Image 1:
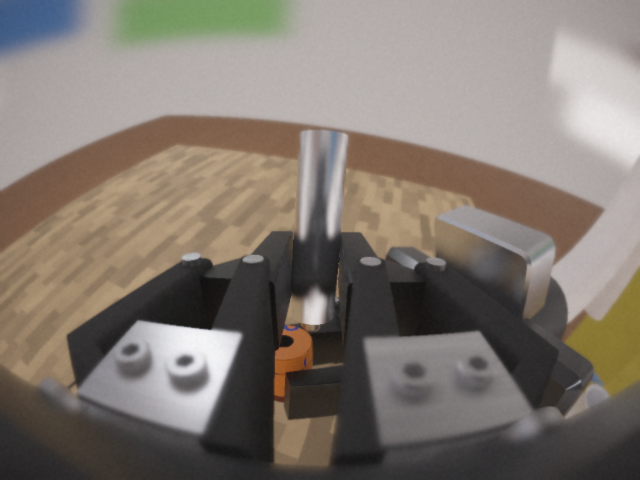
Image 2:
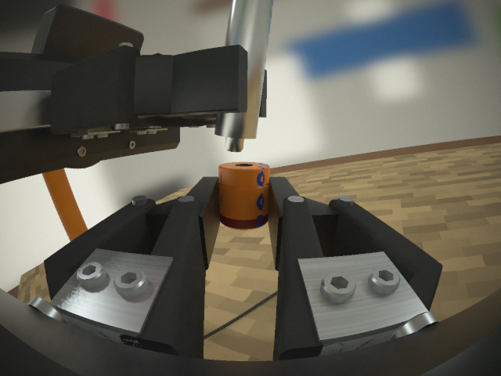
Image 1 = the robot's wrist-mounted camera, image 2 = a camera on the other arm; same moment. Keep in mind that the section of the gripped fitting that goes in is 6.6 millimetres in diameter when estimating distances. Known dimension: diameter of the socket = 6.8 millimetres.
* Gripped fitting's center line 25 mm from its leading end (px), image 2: [241, 80]
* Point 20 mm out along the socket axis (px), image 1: [280, 293]
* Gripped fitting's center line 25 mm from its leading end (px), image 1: [315, 258]
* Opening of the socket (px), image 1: [283, 341]
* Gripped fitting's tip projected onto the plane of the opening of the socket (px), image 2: [233, 168]
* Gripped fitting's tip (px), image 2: [233, 150]
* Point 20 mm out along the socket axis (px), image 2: [244, 114]
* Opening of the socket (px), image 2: [244, 165]
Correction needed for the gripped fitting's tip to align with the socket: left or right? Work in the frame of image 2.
Right
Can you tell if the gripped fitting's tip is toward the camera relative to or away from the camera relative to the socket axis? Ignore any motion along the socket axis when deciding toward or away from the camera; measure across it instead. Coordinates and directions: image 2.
Toward
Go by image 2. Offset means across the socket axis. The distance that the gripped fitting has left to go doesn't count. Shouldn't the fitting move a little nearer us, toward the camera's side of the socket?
No
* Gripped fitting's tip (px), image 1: [311, 328]
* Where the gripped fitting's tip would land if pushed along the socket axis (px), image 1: [311, 342]
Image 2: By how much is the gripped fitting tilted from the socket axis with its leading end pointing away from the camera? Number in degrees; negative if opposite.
6
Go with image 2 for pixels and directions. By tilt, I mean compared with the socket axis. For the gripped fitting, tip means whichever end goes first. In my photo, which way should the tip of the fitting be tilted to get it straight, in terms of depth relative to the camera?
Toward the camera
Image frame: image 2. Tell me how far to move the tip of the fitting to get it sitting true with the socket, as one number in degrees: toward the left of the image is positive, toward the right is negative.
-6°
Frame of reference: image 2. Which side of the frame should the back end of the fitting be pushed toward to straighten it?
Left
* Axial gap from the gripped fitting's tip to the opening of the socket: 6.5 mm
